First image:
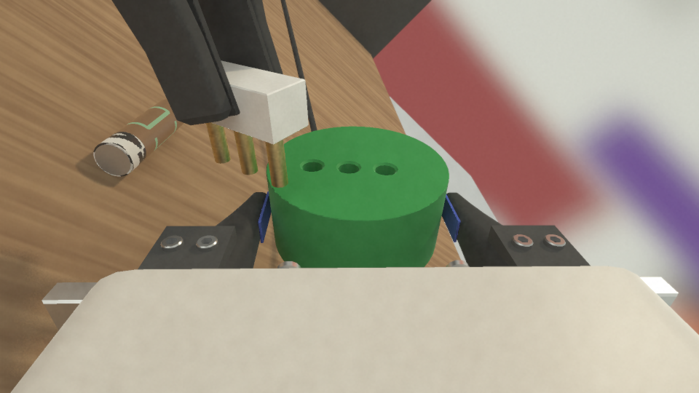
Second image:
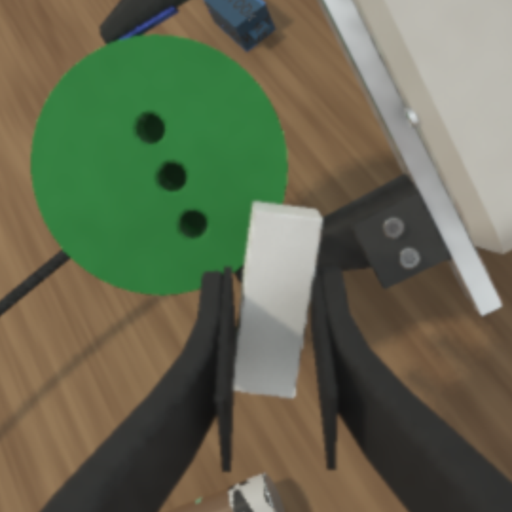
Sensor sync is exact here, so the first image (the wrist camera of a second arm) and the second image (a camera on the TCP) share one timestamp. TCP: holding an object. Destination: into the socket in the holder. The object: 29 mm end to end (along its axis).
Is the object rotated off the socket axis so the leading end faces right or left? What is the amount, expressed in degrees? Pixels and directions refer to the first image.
1° right
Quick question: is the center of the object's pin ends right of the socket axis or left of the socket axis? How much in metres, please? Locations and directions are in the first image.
0.0306 m left
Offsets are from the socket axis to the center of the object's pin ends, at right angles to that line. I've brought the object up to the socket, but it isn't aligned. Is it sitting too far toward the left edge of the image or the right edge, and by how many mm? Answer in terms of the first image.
The left edge, 30.6 mm
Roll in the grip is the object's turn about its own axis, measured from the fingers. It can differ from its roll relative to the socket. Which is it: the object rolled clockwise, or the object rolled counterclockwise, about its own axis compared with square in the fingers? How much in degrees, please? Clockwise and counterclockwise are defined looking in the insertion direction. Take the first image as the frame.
10° clockwise
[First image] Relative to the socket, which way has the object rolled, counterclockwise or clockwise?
clockwise
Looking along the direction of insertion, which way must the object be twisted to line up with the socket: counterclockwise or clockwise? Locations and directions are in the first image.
counterclockwise
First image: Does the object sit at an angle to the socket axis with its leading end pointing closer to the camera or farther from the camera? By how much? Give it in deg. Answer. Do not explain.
0°
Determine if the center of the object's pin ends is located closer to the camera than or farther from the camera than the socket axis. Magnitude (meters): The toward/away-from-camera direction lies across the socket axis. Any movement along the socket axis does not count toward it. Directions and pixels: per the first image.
0.0061 m closer
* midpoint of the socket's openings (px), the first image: [348, 167]
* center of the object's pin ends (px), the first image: [250, 170]
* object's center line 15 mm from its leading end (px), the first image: [241, 123]
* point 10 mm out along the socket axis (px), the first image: [349, 139]
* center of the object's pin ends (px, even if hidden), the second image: [268, 273]
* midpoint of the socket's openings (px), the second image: [172, 177]
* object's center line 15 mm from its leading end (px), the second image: [271, 289]
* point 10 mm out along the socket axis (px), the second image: [168, 182]
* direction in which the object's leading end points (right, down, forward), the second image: [0.04, -0.26, 0.96]
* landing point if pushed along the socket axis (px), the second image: [268, 269]
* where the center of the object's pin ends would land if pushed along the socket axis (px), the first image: [251, 182]
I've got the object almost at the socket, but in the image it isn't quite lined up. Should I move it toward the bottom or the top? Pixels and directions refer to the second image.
top
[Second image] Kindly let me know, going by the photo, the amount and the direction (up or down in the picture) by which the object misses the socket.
Down, 21.5 mm
